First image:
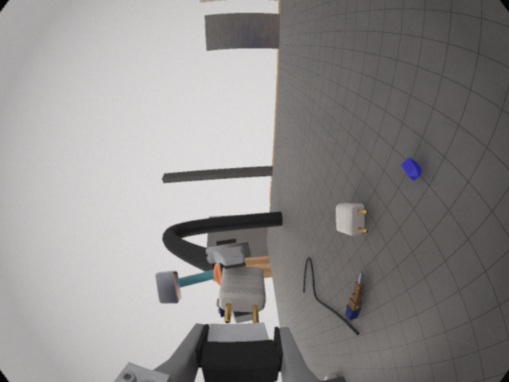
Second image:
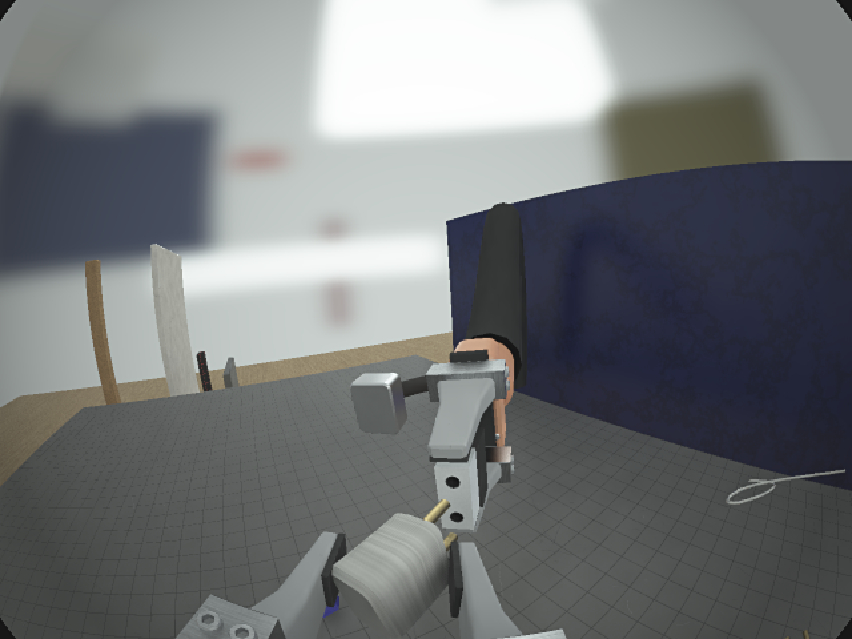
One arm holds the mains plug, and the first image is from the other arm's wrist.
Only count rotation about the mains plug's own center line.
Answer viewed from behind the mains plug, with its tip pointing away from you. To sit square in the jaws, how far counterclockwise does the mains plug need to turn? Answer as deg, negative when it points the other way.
-16.9
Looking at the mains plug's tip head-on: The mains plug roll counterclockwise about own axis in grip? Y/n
No
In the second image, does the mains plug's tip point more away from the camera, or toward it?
Away
